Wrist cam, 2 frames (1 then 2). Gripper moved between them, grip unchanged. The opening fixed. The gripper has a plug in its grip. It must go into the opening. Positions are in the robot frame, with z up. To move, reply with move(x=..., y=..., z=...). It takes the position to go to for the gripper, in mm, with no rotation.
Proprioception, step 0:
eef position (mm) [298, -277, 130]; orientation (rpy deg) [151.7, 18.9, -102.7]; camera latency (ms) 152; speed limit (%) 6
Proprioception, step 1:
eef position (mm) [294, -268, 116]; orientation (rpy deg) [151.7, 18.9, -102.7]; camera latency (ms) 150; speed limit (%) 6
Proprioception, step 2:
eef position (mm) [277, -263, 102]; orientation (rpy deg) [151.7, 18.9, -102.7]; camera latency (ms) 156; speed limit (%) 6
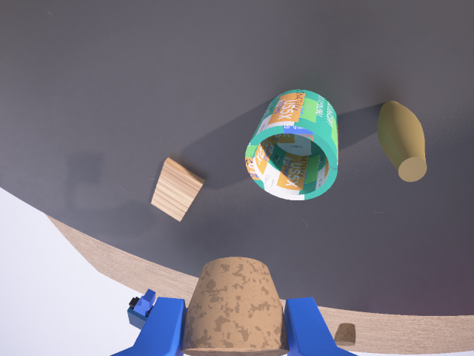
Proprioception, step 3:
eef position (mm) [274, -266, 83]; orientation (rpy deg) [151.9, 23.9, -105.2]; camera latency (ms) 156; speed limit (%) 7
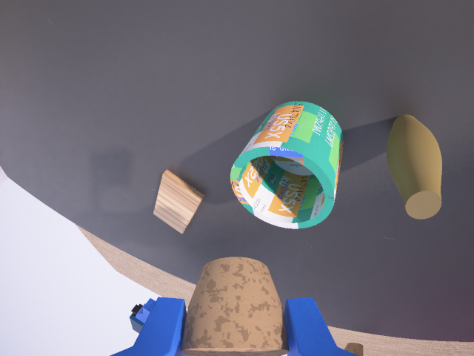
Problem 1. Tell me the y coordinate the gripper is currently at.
-266
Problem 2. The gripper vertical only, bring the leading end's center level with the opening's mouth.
move(x=274, y=-266, z=55)
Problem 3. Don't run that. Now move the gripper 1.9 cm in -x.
move(x=255, y=-266, z=83)
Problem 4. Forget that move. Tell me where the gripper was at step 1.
[294, -268, 116]
